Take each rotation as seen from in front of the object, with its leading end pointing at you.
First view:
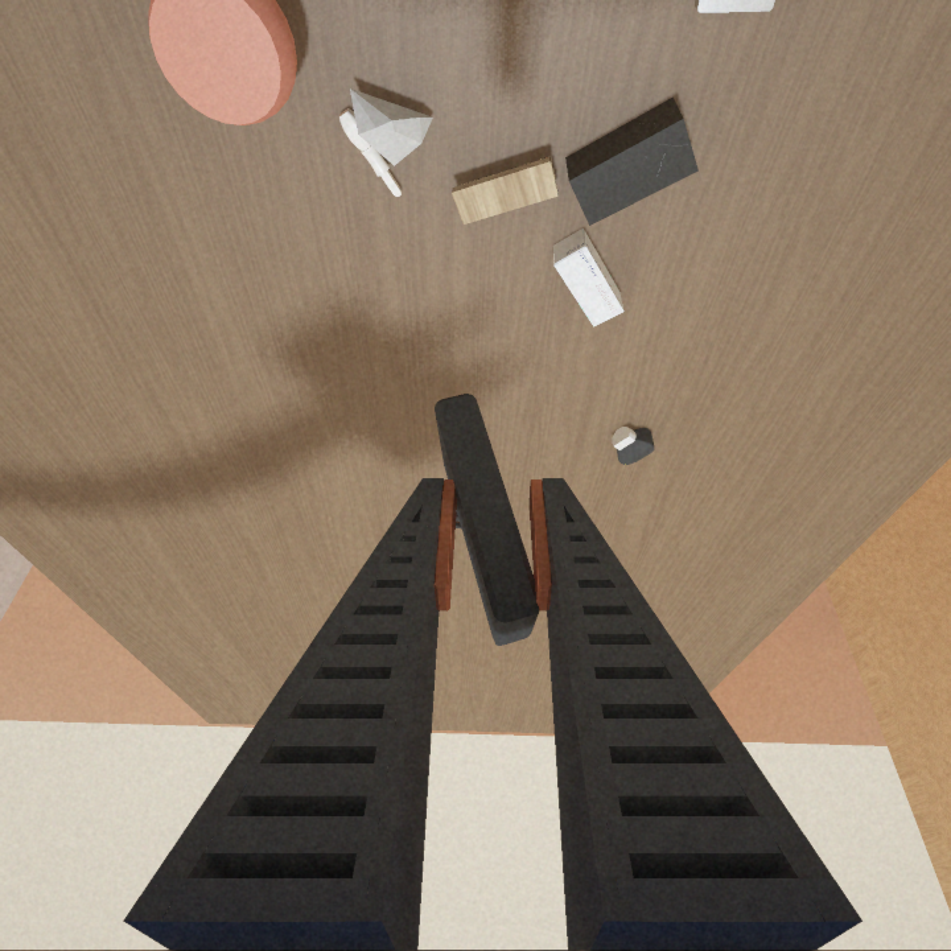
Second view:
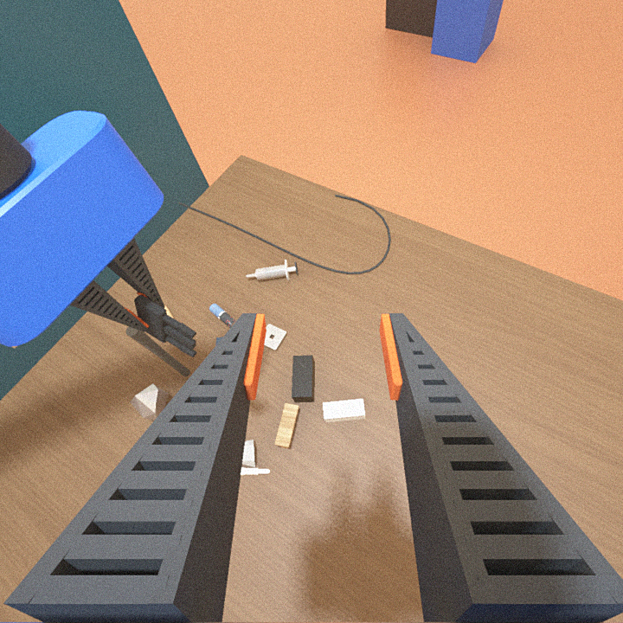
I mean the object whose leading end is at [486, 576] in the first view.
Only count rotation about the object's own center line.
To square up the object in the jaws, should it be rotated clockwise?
no
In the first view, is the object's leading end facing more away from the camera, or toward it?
away
